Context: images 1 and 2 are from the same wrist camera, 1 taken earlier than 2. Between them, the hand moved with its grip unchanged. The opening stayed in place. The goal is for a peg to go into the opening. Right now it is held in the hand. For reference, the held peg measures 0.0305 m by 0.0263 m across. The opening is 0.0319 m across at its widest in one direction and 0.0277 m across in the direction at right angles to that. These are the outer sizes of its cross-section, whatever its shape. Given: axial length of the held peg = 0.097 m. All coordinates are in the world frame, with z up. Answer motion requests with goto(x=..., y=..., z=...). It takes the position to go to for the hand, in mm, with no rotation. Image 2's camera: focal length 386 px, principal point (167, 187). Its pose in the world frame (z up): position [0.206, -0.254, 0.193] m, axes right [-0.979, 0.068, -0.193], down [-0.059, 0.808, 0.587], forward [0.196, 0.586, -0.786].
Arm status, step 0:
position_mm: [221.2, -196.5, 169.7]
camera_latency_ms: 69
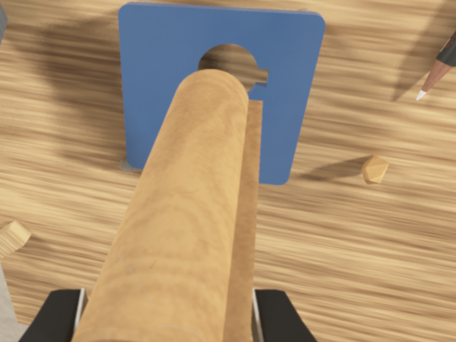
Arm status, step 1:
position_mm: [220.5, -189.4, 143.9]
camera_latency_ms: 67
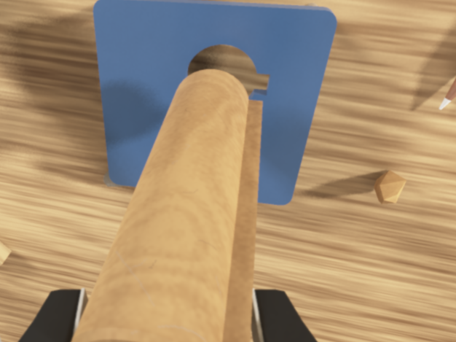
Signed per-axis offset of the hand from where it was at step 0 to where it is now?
[-0.7, 7.1, -25.8]
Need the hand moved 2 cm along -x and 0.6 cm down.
goto(x=200.5, y=-189.4, z=137.9)
